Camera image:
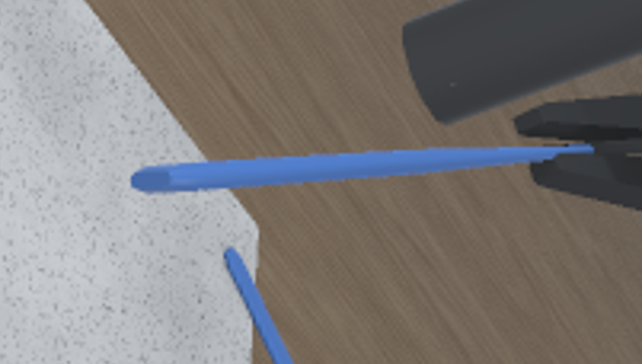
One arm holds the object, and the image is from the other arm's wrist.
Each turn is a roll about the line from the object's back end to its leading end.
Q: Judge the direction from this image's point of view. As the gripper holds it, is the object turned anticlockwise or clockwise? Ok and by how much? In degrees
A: Clockwise, 18°
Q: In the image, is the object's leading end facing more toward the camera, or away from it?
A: Toward
